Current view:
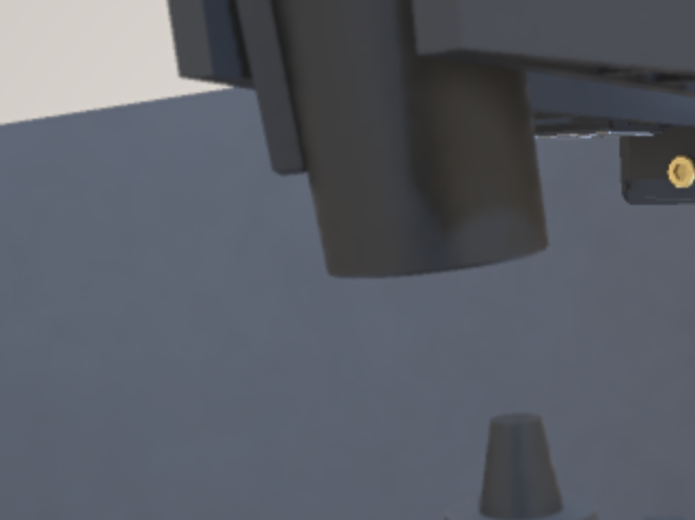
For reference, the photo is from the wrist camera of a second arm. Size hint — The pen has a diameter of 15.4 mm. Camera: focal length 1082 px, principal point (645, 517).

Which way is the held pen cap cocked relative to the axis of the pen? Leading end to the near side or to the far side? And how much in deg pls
3° to the far side

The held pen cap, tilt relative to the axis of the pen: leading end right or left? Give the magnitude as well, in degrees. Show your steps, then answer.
Leading end at (439, 260)
10 mm back along its center line: (419, 137)
If it were straight, that would be at (430, 136)
The difference has a component of 10.4 px left
At about 12.33 px/mm, that's 10.4 / 12.33 = 0.8 mm
Its back end leans asin(0.8 / 10) = 5° that way, so its leading end points right
Answer: 5° right

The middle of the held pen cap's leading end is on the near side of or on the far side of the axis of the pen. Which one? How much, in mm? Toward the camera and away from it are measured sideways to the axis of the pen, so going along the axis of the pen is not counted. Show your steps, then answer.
Leading end at (439, 260), pen at (516, 418)
Gap along the axis ≈ 13.8 mm
Pushed straight on, it lands at (452, 419)
Its miss has a component of 1.9 px to the far side
Scale that way ≈ 2.18 px/mm
Offset = 1.9 / 2.18 = 0.9 mm
Answer: 0.9 mm to the far side

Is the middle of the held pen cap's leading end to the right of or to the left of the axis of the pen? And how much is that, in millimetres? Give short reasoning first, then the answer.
Leading end at (439, 260), pen at (516, 418)
Gap along the axis ≈ 13.8 mm
Pushed straight on, it lands at (452, 419)
Its miss has a component of 63.9 px left
Scale that way ≈ 11.35 px/mm
Offset = 63.9 / 11.35 = 5.6 mm
Answer: 5.6 mm left

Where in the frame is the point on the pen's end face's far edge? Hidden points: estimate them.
(515, 413)

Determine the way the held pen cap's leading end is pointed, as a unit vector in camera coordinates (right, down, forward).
[0.10, 0.93, 0.34]

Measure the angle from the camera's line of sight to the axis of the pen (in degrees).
79
